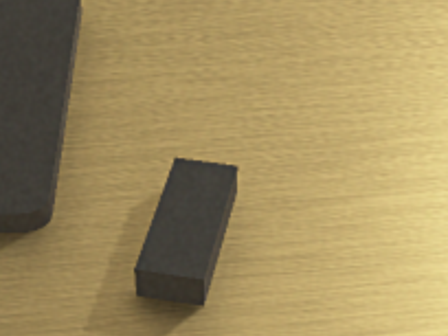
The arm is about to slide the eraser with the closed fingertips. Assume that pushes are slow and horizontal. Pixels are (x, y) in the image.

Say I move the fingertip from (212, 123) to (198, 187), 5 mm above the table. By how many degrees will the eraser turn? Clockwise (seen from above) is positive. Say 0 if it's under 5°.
0
